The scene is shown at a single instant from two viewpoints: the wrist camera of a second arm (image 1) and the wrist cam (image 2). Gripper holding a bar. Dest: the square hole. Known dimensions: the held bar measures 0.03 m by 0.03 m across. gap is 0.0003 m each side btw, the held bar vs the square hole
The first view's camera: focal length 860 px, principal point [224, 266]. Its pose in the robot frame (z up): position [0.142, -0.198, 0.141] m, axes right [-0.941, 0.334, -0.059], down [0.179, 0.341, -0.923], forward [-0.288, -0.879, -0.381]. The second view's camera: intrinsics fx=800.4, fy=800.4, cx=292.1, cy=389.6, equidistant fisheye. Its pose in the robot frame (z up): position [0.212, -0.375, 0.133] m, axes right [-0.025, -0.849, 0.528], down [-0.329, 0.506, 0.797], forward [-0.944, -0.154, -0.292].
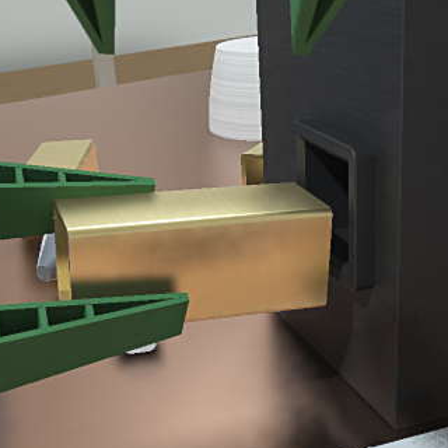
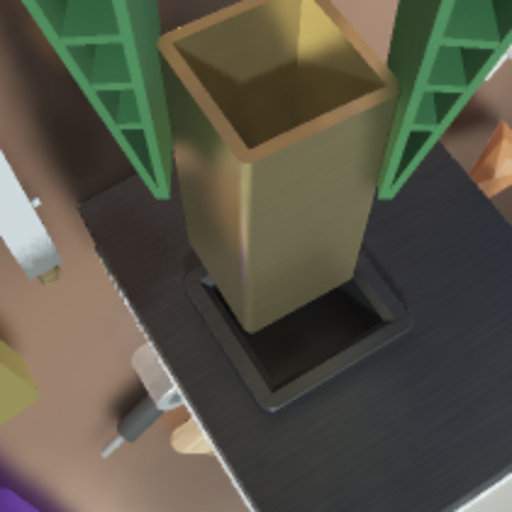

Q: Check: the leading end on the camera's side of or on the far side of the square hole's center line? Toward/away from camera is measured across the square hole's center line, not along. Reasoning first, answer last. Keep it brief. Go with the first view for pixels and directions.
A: The first view: leading end at [308, 242], square hole at [321, 203]
The second view: leading end at [270, 255], square hole at [296, 299]
Let g be the gap along the axis, d the offset away from the first view's camera, and s the offset downward in the first view
s ≈ 10.6 mm
In the first view it looks 5.7 mm out along the axis: 0.91 g + 0.4 d - 0.01 s = 5.7
In the second view it looks -5.6 mm across the axis (right is positive): 0.63 d - 0.78 s = -5.6
Solving: g = 4.5 mm, d = 4.2 mm
=> far side
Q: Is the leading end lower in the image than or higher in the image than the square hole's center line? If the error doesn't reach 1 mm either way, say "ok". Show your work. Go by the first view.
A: Leading end at [308, 242], square hole at [321, 203]
Gap along the axis ≈ 4.5 mm
Pushed straight in, it lands at [322, 239]
Its miss has a component of 35.7 px down in the image
Scale that way ≈ 3.38 px/mm
Offset = 35.7 / 3.38 = 10.6 mm
=> lower
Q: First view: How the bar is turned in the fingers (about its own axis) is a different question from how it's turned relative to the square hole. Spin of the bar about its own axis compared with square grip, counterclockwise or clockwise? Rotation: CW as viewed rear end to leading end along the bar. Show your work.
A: Across its leading end, its midline runs from [305, 288] to [311, 193]
Square in the fingers, that would run from [296, 273] to [321, 208]
So it's rolled about 31° counterclockwise
=> counterclockwise
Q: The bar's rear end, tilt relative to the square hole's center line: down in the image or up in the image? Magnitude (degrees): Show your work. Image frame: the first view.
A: Leading end at [308, 242]
50 mm back along its center line: [143, 258]
If it were straight, that would be at [145, 273]
The difference has a component of 15.1 px up in the image
At about 3.57 px/mm, that's 15.1 / 3.57 = 4.2 mm
Its rear end leans asin(4.2 / 50) = 5° that way, so its leading end points down in the image
=> 5° up
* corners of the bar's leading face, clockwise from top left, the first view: [291, 180], [332, 208], [326, 308], [287, 271]
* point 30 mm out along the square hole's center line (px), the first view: [225, 220]
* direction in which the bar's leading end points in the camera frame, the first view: [0.95, -0.10, 0.29]
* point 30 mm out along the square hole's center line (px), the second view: [293, 236]
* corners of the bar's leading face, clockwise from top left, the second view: [185, 236], [291, 182], [356, 275], [248, 336]
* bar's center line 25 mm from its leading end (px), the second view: [272, 204]
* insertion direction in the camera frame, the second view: [0.03, 0.33, 0.94]
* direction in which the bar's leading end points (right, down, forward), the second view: [-0.04, 0.28, 0.96]
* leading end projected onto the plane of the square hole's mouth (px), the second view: [271, 264]
